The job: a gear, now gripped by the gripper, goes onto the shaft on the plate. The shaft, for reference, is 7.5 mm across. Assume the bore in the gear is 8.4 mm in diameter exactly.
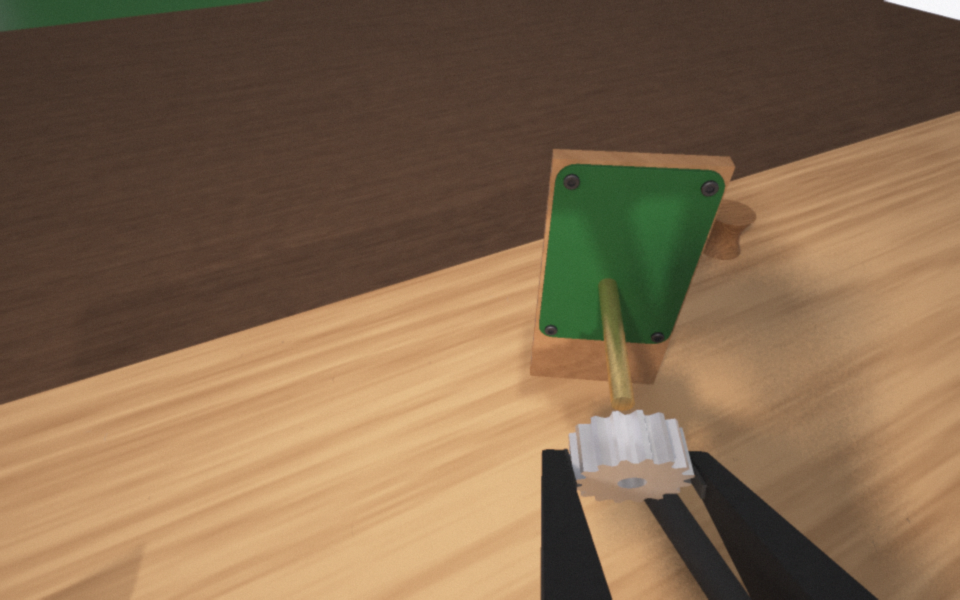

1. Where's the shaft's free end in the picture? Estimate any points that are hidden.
(622, 404)

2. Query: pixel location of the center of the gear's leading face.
(623, 436)

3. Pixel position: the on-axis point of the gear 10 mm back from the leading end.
(629, 468)

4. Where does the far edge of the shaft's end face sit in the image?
(623, 410)

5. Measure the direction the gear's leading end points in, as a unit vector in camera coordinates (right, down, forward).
[0.02, -0.77, 0.64]

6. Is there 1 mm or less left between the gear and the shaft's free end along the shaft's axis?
No

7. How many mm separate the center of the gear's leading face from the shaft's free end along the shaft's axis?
12 mm

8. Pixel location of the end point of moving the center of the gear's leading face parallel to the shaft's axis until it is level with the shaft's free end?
(619, 403)

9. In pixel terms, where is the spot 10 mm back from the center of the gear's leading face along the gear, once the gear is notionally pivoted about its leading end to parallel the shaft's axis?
(627, 466)

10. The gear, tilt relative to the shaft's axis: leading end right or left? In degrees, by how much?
2.6° left

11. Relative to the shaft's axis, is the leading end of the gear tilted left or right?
Left

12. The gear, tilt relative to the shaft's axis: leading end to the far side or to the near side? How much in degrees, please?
7.7° to the near side

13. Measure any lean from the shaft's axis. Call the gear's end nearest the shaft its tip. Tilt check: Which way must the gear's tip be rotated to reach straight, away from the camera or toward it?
The tip must be rotated 7.7° away from the camera.

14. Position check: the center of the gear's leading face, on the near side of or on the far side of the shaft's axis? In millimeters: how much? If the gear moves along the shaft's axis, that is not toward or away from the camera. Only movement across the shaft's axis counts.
0 mm
